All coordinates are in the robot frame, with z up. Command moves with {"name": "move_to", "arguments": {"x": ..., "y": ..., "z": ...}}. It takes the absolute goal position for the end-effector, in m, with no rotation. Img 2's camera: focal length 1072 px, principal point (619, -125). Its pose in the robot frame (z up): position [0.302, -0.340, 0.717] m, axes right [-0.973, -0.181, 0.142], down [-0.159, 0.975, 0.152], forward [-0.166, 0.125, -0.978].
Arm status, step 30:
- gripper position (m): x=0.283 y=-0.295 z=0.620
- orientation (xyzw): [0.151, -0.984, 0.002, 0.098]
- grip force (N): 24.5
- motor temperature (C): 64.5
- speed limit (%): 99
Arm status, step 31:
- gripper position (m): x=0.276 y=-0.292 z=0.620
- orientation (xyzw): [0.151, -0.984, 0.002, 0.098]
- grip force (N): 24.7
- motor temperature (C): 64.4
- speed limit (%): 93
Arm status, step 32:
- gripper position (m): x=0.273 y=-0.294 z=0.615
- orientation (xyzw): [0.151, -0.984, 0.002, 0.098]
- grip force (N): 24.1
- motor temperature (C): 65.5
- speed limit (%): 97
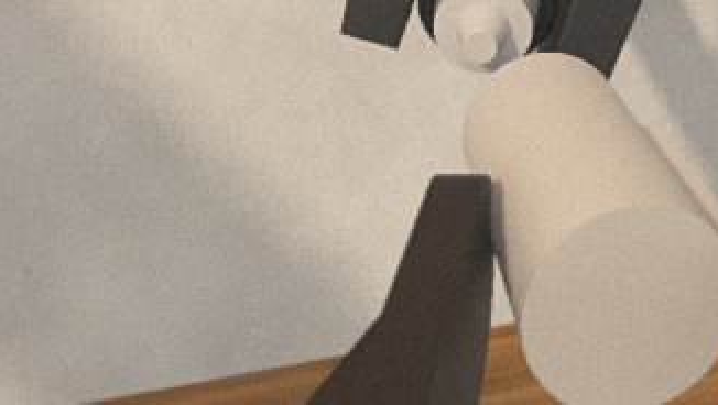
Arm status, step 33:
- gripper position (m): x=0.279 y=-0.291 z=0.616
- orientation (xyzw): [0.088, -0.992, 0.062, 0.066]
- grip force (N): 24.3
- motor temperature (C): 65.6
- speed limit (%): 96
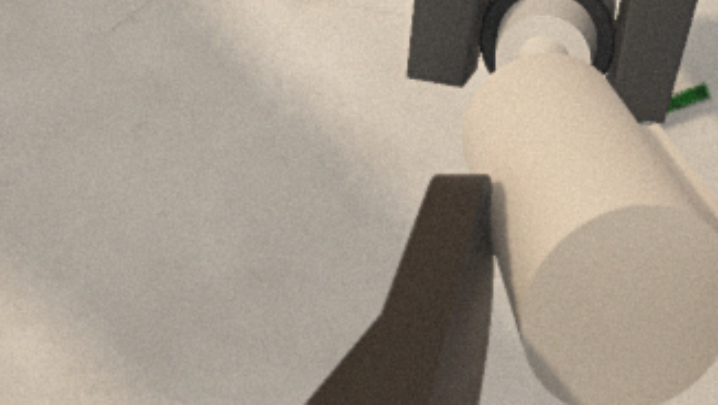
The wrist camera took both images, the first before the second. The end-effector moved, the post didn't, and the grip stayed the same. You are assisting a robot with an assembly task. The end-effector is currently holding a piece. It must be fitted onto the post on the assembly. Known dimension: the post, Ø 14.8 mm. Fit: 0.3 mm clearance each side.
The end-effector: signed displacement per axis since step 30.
x=-0.004 y=0.004 z=-0.004
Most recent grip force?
24.3 N
